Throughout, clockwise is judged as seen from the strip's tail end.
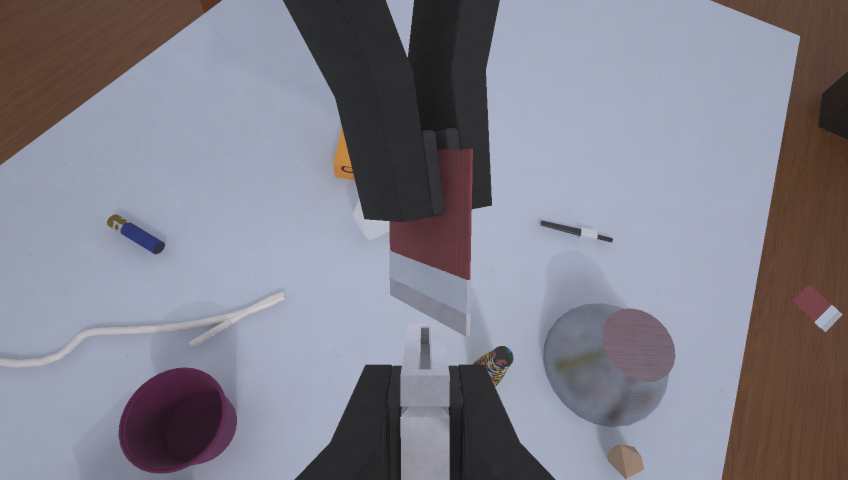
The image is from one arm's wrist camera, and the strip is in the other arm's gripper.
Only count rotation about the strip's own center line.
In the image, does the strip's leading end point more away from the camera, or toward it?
away

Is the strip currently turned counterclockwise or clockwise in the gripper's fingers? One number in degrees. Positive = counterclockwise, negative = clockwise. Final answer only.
4

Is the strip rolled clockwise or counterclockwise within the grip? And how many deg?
4 deg counterclockwise
